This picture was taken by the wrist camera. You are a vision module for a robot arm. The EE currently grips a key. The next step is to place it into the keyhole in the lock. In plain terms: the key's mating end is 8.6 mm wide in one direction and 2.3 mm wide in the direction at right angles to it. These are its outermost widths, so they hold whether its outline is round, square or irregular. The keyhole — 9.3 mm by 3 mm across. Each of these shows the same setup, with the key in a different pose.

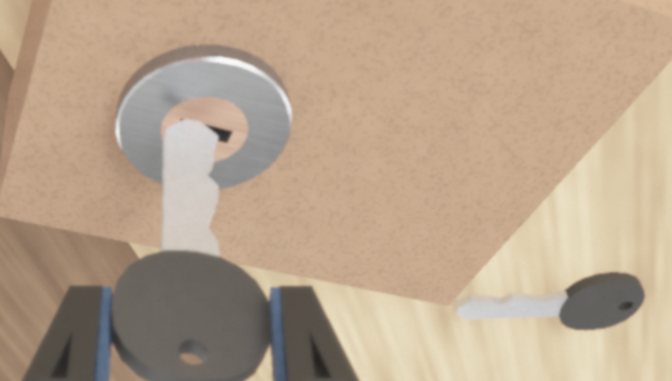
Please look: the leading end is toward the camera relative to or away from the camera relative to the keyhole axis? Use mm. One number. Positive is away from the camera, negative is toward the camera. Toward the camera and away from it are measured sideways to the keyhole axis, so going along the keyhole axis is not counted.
-3.5
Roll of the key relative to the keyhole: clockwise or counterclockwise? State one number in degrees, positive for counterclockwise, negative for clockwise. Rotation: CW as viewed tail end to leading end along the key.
9
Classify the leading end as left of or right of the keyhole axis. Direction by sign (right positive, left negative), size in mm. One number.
-2.2
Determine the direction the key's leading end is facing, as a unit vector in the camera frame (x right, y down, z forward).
[0.00, -0.79, 0.61]

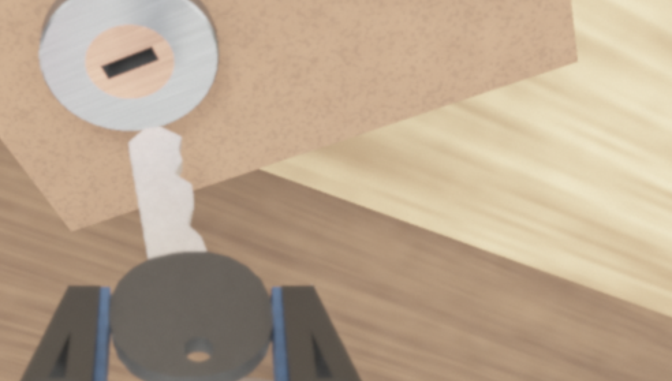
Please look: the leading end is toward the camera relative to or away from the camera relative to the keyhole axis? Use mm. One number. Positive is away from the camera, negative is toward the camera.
7.2
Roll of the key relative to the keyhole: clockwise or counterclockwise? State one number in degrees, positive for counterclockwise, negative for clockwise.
-23
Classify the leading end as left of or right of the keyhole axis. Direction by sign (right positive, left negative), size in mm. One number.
3.5
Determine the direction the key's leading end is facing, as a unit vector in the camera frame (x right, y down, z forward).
[-0.16, -0.76, 0.63]

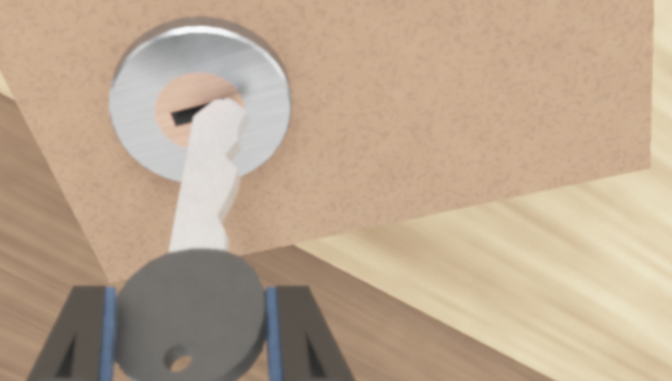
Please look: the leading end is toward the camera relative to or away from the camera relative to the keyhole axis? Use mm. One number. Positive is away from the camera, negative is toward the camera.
-2.1
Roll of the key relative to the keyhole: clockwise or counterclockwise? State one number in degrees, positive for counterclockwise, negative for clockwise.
-2
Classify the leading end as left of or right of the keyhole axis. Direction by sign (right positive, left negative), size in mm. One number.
3.8
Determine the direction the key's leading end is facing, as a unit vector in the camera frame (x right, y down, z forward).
[0.14, -0.86, 0.49]

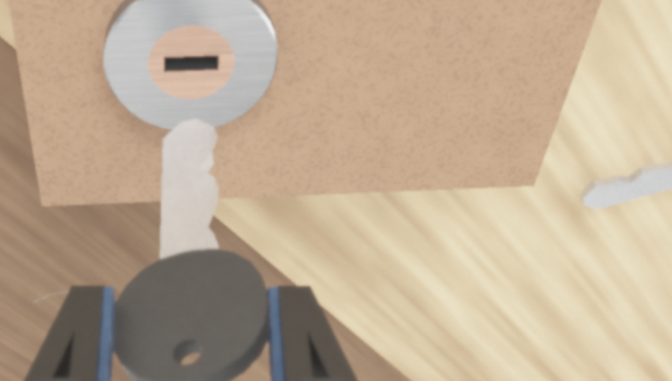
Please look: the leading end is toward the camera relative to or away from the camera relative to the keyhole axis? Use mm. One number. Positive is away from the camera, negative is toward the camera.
3.5
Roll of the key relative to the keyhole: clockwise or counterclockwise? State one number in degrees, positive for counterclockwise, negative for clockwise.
17
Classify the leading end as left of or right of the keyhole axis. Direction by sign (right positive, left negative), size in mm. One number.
-1.1
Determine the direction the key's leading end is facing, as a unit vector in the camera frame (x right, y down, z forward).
[0.00, -0.79, 0.61]

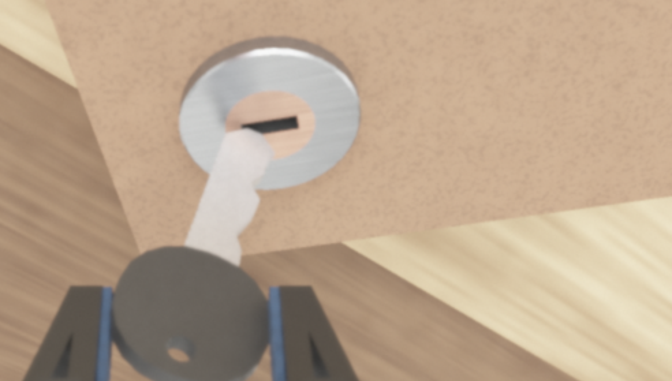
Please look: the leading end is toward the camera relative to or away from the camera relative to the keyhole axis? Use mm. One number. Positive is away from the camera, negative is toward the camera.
1.4
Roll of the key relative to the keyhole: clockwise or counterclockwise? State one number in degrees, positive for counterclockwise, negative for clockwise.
-27
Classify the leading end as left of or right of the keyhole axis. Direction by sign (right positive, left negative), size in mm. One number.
-2.9
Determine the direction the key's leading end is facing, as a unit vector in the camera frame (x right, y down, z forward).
[0.25, -0.75, 0.62]

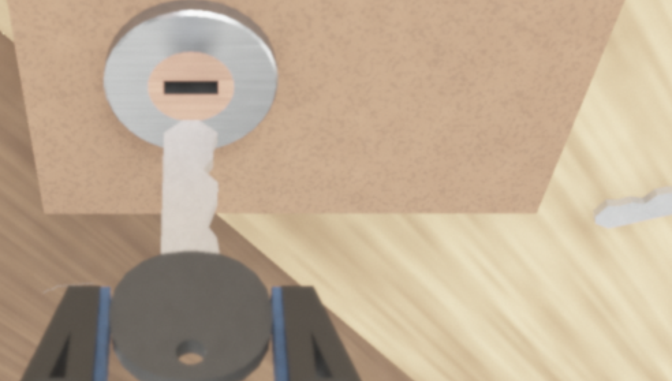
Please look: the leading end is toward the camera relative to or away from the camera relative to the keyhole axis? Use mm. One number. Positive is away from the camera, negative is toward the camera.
0.0
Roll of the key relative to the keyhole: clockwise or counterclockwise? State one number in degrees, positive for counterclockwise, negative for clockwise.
0
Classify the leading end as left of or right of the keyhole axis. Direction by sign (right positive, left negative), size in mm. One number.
0.0
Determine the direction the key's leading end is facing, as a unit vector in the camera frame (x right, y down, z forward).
[0.00, -0.79, 0.61]

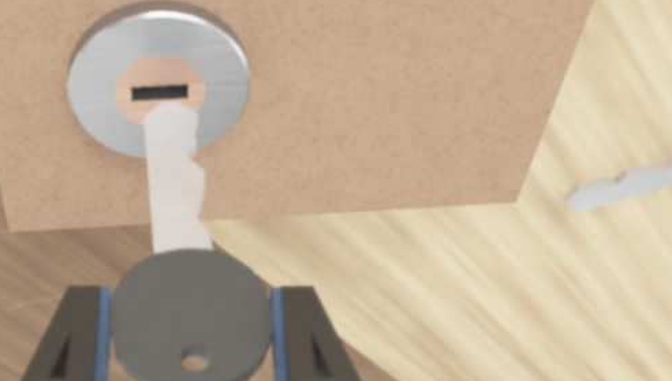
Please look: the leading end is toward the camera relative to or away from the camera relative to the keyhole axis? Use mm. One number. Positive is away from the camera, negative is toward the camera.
0.4
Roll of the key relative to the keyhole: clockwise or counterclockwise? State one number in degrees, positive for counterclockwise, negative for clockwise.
0
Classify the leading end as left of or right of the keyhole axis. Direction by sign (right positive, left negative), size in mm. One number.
1.4
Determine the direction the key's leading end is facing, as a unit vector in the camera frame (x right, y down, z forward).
[-0.08, -0.86, 0.51]

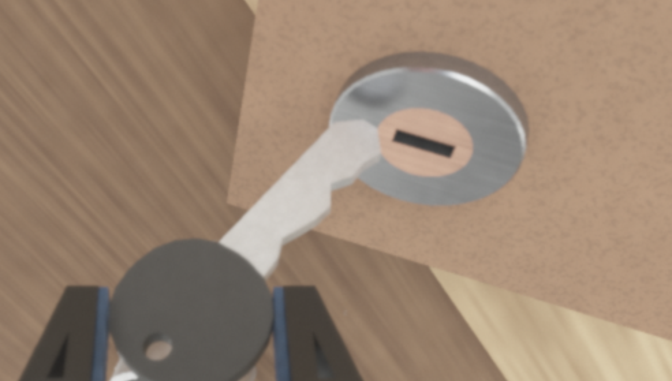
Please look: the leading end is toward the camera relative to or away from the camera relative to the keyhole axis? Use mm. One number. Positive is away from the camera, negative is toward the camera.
-3.3
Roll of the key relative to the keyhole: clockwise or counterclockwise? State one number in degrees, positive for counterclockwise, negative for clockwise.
5
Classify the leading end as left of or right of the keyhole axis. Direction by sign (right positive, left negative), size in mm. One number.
-8.3
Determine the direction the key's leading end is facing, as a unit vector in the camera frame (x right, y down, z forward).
[0.67, -0.70, 0.23]
